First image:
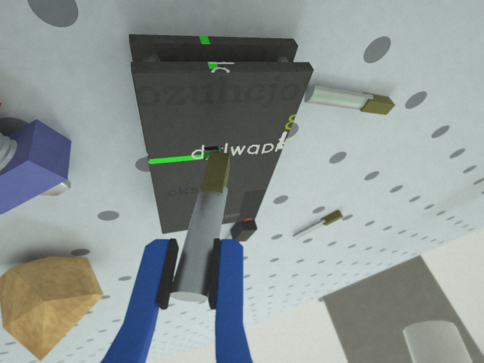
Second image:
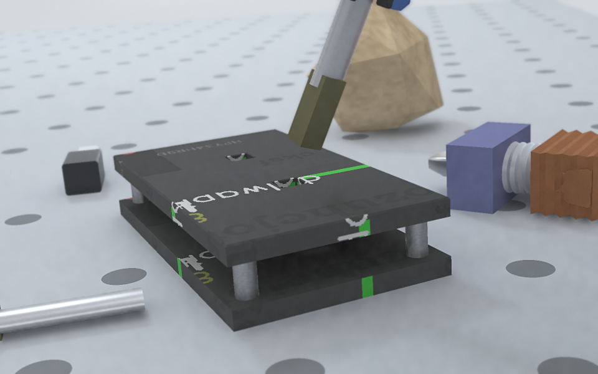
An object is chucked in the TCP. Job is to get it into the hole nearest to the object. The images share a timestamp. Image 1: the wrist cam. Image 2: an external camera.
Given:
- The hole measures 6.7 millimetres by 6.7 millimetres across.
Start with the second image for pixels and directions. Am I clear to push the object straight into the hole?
No. Tilt the object's back end 24° to the left, pivoting on its tip. Turn it 8° clockwise, as seen from its back end. Move the object 4.0 mm to the left and 8.4 mm away from the viewer. Then guide it straight in.
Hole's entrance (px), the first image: (213, 153)
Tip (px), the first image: (220, 159)
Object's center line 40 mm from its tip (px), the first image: (195, 269)
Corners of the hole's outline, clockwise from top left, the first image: (204, 147), (222, 146), (220, 157), (203, 159)
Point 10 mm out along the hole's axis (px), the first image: (218, 173)
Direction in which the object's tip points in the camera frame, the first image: [0.08, -0.68, 0.73]
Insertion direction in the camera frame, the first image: [-0.25, -0.81, 0.53]
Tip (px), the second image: (303, 143)
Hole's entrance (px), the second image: (289, 182)
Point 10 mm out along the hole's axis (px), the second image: (286, 142)
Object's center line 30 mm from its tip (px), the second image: (349, 20)
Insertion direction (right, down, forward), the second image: [0.07, 0.96, 0.27]
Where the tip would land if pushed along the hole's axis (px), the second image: (307, 190)
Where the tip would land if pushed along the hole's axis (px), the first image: (214, 135)
